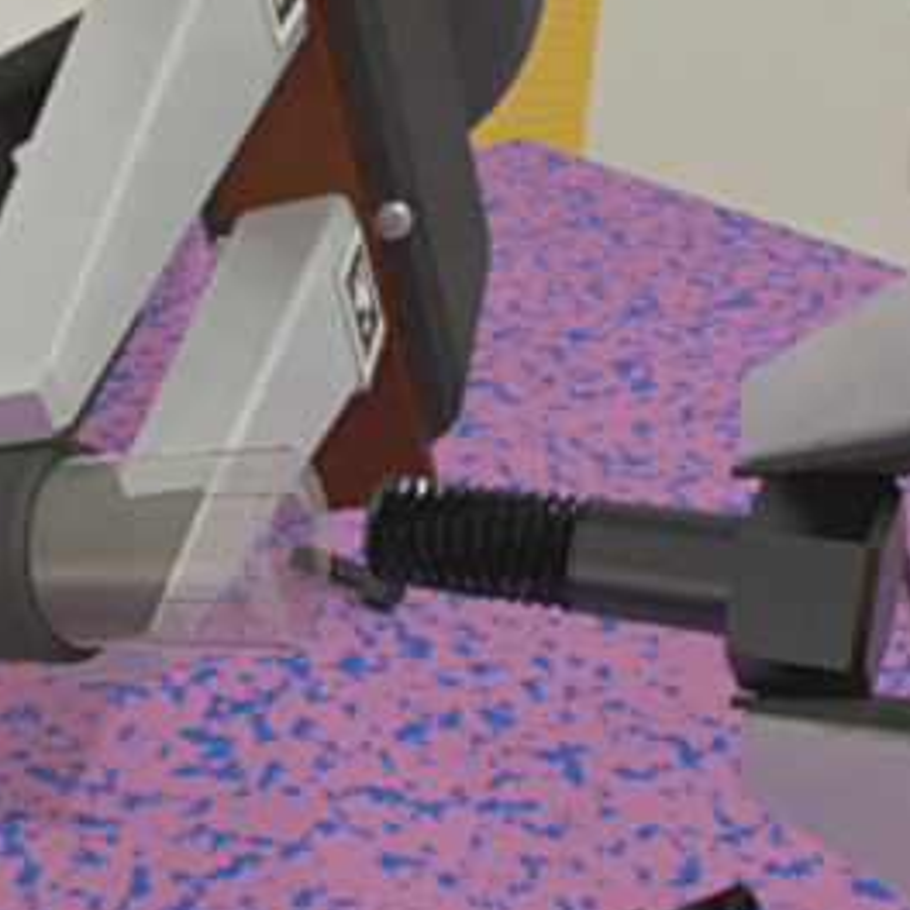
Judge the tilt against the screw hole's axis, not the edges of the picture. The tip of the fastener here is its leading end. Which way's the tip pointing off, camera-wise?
Away from the camera.
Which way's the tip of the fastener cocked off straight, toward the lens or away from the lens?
Away
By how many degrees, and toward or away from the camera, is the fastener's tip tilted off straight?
3 degrees, away from the camera.
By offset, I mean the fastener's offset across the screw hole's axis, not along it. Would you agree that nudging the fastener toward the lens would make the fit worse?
Yes
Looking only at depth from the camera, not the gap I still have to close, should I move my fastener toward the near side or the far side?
Toward the far side.
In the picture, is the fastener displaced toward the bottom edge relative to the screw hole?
No
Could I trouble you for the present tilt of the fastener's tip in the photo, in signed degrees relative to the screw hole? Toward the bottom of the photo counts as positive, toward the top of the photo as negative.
-8°
